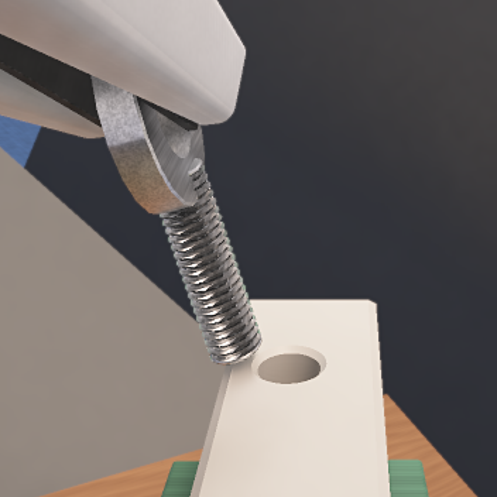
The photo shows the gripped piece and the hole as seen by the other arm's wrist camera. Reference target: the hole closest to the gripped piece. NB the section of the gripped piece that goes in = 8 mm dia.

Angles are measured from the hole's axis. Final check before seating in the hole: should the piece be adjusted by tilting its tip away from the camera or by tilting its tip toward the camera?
It should be adjusted by tilting its tip 3° toward the camera.

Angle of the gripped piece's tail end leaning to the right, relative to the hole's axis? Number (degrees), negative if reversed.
-16

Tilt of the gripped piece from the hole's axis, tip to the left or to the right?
Right
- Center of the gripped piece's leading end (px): [236, 349]
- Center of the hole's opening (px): [289, 363]
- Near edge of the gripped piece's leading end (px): [236, 363]
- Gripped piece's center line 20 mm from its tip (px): [194, 226]
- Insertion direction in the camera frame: [-0.01, 0.99, 0.17]
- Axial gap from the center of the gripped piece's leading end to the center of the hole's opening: 0.2 cm
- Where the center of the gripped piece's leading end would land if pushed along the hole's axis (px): [237, 364]
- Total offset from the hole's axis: 0.8 cm
